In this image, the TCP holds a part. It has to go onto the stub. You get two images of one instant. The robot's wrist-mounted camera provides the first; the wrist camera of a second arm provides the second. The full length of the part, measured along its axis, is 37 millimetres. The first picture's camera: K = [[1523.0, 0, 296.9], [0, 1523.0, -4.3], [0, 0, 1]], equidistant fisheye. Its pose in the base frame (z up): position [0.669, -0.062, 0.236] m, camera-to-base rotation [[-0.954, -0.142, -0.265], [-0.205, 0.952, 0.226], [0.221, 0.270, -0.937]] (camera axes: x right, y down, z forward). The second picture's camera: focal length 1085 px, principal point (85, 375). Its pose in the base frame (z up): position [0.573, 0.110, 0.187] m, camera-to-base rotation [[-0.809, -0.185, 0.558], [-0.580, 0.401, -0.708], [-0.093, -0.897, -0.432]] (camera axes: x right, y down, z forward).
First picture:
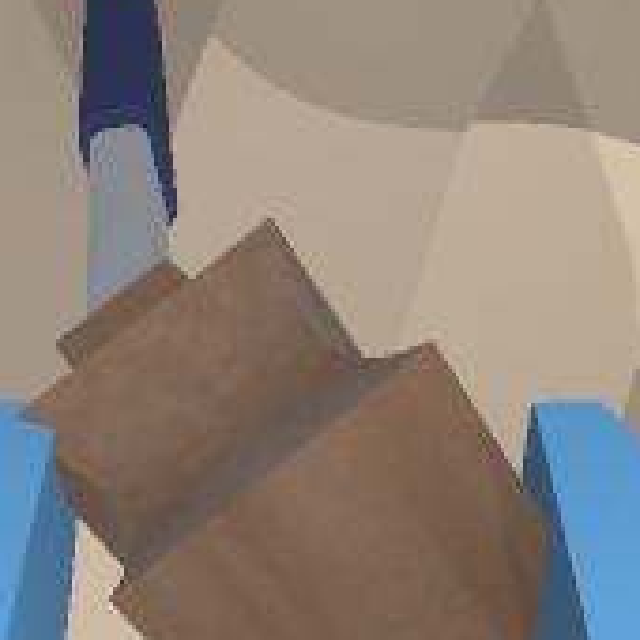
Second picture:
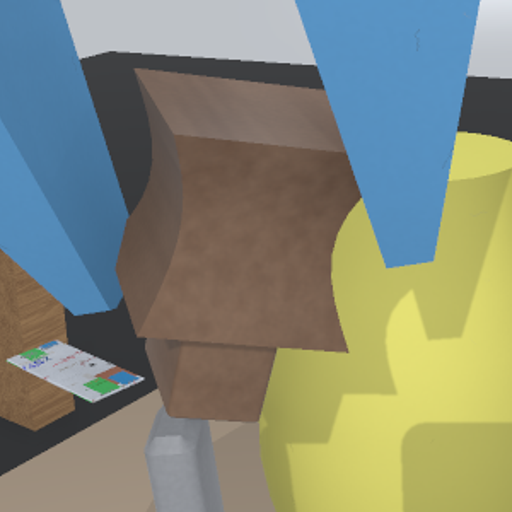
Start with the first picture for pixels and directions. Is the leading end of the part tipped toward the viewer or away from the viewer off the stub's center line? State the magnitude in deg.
4 deg away
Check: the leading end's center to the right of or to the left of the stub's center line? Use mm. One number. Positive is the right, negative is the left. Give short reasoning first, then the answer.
Leading end at (167, 374), stub at (137, 397)
Gap along the axis ≈ 2.9 mm
Pushed straight on, it lands at (165, 357)
Its miss has a component of 31.0 px to the right
Scale that way ≈ 11.36 px/mm
Offset = 31.0 / 11.36 = 2.7 mm
So: 2.7
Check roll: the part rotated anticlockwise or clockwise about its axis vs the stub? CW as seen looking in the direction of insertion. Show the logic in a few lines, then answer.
Across its leading end, its midline runs from (111, 417) to (222, 331)
Matched to the stub, that would run from (102, 399) to (230, 348)
So it's rolled about 19° anticlockwise
So: anticlockwise
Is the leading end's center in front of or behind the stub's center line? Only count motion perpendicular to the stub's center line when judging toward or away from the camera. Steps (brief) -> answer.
The first picture: leading end at (167, 374), stub at (137, 397)
The second picture: leading end at (199, 383), stub at (173, 416)
Let g be the gap along the axis, d the offset away from the first picture's camera, and s the offset to the right in the first picture
s ≈ 2.7 mm
In the first picture it looks -1.9 mm out along the axis: 0.53 g + 0.85 d - 0.02 s = -1.9
In the second picture it looks 3.7 mm out along the axis: 0.89 g - 0.41 d - 0.18 s = 3.7
Solving: g = 2.9 mm, d = -4.0 mm
So: in front
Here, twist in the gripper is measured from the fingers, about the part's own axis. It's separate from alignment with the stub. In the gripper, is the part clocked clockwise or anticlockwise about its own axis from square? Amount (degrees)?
31 deg anticlockwise
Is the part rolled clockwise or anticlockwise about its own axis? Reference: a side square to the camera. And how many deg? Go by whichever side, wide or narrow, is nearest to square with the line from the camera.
3 deg clockwise
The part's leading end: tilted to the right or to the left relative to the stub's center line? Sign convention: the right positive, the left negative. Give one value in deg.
-19
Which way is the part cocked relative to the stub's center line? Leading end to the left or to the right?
left
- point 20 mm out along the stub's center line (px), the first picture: (144, 532)
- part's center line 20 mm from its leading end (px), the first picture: (265, 483)
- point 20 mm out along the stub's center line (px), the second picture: (147, 276)
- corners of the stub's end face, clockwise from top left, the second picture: (167, 399), (192, 397), (180, 435), (154, 437)
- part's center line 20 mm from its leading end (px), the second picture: (229, 244)
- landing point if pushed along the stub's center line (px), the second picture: (202, 402)
